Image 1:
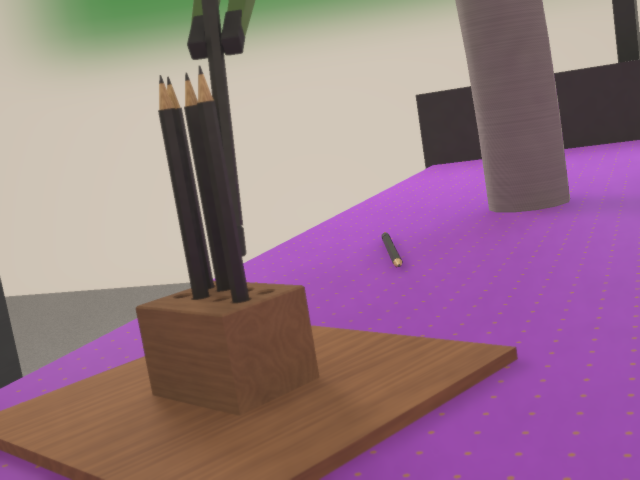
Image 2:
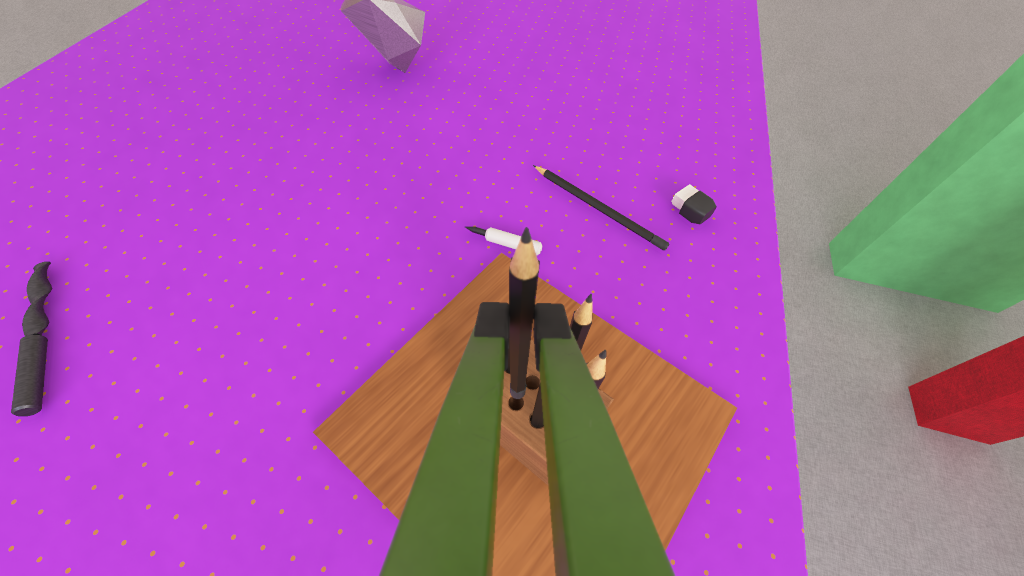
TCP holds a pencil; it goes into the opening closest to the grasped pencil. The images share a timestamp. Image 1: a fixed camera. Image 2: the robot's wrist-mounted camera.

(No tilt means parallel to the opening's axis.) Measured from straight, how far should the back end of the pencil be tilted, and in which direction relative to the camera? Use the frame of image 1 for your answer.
7°, toward the camera
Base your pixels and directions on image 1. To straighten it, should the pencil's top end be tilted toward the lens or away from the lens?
Toward the lens, 7 degrees.
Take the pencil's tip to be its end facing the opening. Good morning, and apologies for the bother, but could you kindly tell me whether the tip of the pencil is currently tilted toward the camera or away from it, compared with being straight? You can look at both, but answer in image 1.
Toward
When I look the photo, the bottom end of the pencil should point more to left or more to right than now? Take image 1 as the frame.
right
